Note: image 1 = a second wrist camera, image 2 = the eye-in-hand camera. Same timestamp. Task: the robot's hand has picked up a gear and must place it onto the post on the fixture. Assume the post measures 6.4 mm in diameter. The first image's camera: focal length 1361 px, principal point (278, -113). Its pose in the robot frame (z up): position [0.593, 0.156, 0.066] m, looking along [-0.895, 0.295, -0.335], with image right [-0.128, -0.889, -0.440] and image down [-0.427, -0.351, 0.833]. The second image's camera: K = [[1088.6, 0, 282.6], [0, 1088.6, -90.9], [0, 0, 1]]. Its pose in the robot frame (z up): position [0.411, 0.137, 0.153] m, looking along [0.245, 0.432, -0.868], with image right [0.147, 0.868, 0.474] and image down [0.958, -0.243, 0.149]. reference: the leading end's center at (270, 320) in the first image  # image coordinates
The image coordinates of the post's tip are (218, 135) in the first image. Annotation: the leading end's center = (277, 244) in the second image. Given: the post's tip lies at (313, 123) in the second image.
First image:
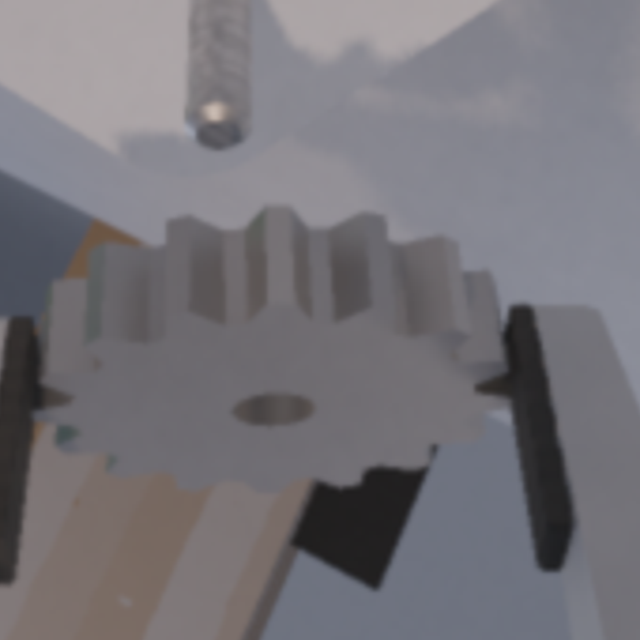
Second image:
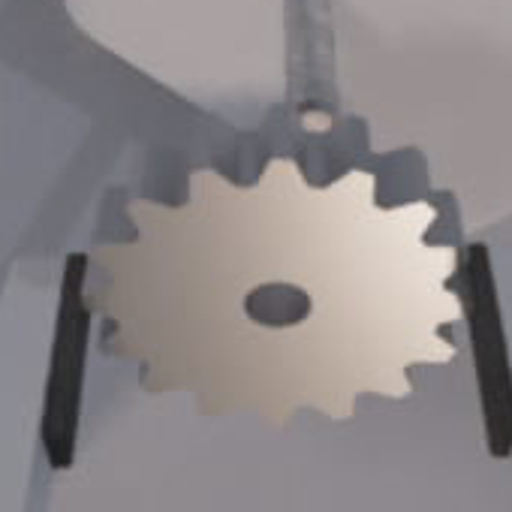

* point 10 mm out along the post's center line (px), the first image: (216, 222)
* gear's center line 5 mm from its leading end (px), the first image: (272, 377)
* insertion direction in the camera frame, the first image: [-0.02, -0.63, 0.78]
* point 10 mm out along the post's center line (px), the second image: (317, 192)
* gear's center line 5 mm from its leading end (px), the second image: (277, 283)
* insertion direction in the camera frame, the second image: [-0.02, -0.63, 0.77]
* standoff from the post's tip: 1.8 cm
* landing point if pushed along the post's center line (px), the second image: (275, 109)
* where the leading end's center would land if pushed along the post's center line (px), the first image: (267, 152)
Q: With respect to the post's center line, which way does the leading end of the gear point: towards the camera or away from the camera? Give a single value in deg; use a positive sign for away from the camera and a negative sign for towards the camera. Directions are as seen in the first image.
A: -8
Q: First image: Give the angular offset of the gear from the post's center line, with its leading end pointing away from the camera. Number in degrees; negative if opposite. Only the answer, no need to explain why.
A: -8
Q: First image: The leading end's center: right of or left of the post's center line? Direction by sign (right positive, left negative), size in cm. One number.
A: +0.5
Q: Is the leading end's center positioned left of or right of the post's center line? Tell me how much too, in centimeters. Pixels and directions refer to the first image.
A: right, 0.5 cm
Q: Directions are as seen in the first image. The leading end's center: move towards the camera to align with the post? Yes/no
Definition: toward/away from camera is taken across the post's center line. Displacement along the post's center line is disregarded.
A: yes
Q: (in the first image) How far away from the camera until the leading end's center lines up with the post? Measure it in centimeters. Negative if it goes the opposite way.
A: -0.2
